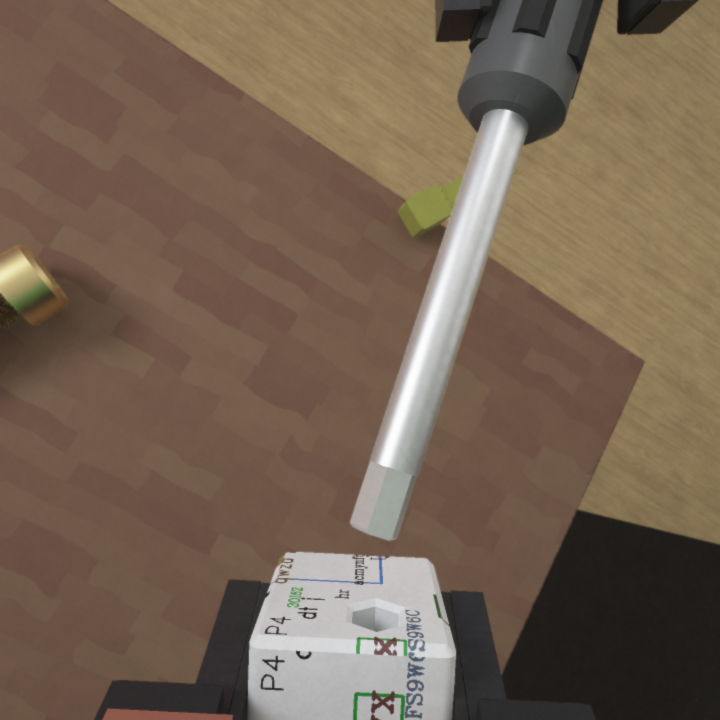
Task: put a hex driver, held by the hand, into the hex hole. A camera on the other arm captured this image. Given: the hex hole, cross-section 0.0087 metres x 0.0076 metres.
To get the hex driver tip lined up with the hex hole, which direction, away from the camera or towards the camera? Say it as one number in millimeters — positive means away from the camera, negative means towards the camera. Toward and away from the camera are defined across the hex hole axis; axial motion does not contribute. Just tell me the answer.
5
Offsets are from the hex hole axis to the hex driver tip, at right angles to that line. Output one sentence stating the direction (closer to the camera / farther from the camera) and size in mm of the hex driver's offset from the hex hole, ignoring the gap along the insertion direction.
The hex driver is 5 mm closer to the camera.
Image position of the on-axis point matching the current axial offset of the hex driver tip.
[380, 523]
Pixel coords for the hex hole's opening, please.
[376, 614]
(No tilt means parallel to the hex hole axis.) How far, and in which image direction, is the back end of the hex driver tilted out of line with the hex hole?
16° to the right
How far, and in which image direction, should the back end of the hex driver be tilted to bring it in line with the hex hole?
16° to the left
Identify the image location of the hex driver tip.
[372, 533]
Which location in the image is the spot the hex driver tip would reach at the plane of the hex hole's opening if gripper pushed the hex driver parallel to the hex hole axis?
[368, 628]
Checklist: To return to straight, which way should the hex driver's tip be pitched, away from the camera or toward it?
The tip should be pitched 14° away from the camera.
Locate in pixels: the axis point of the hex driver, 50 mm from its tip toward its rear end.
[470, 232]
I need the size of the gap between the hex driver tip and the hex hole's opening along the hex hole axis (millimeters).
15 mm
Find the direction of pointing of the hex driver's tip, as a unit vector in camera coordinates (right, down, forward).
[-0.32, 0.93, -0.16]
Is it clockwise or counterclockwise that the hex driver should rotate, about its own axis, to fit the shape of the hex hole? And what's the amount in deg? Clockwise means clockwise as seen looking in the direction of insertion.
counterclockwise, 18 degrees
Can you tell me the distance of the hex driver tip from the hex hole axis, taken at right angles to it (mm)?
5 mm
